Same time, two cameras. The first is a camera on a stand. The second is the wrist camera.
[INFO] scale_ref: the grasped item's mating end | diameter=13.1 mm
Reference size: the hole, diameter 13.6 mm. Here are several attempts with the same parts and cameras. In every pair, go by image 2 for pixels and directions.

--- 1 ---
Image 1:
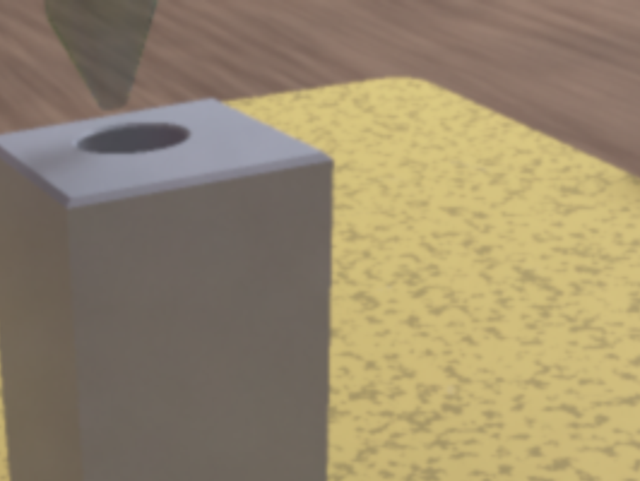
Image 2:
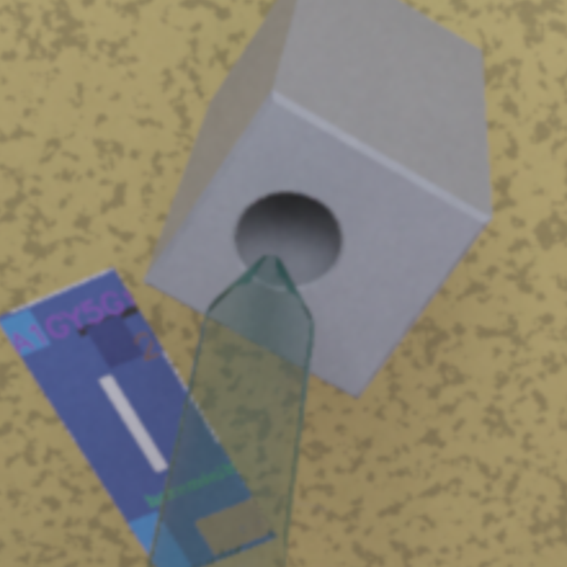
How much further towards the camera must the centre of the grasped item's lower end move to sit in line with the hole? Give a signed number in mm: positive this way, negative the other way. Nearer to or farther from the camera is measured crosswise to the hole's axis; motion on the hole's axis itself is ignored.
+1

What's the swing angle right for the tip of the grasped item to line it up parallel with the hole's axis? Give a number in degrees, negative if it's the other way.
+2

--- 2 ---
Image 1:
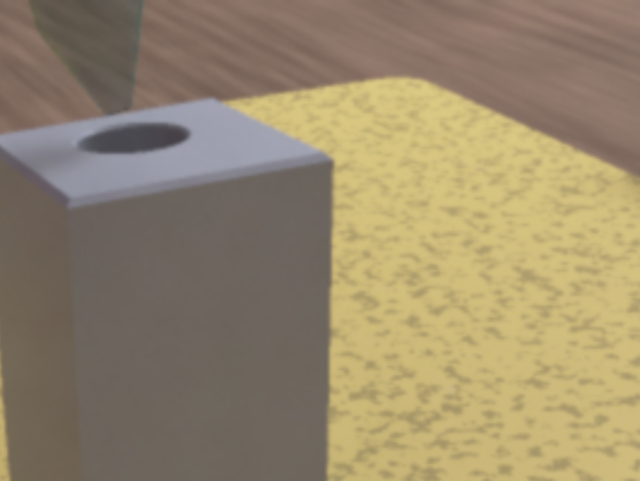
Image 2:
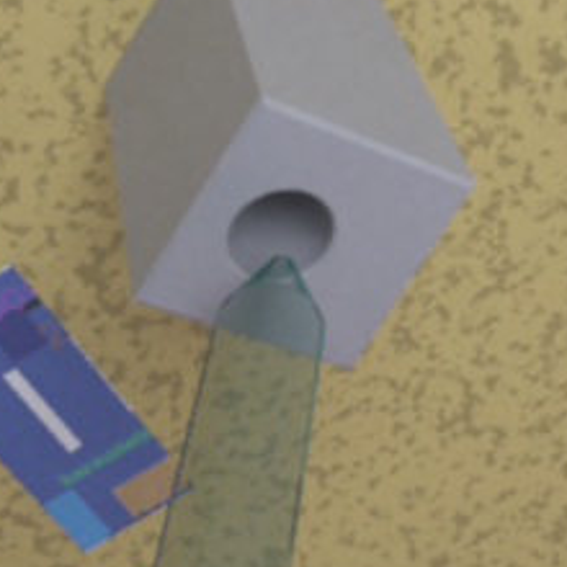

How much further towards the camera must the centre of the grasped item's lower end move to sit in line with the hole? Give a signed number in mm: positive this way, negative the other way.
+2

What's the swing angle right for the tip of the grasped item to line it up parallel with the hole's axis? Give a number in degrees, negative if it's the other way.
-17
